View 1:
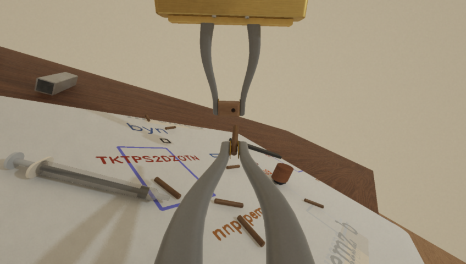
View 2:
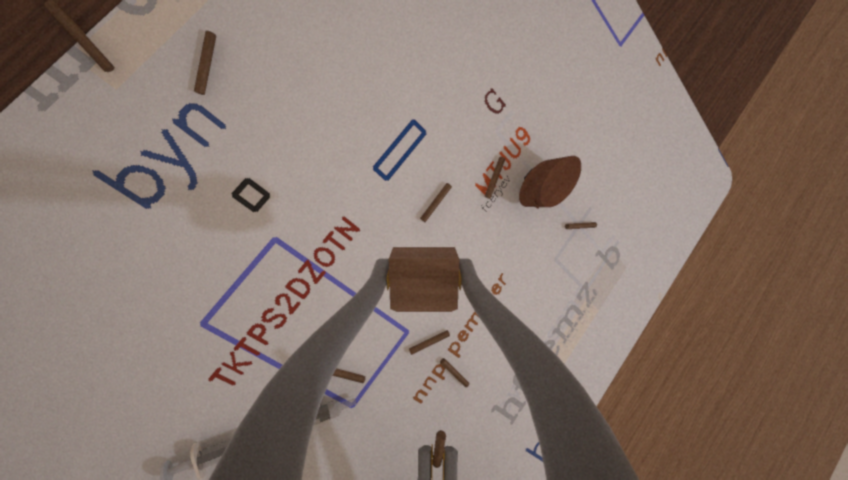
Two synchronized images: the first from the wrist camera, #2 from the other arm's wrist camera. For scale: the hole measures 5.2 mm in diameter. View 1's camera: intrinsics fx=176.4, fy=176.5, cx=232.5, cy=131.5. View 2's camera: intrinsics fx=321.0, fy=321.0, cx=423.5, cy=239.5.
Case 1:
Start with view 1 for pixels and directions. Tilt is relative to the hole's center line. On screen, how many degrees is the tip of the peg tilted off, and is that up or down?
22°, up
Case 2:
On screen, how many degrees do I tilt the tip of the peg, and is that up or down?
22°, down
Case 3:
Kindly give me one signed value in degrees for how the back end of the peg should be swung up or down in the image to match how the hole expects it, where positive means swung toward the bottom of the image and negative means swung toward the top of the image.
-22°
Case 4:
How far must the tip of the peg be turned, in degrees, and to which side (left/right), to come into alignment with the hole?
3 degrees, left
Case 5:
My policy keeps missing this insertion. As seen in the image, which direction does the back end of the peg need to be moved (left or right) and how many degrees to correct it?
Right, 3 degrees
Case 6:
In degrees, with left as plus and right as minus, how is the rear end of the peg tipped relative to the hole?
+3°
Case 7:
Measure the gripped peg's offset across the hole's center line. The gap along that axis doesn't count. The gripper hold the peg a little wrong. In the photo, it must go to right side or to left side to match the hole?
Left side
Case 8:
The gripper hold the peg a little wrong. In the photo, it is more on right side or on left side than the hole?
Right side
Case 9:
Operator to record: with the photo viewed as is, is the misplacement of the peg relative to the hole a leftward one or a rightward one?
Rightward
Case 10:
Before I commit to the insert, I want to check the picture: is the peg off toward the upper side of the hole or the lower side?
It's off toward the lower side in the picture.
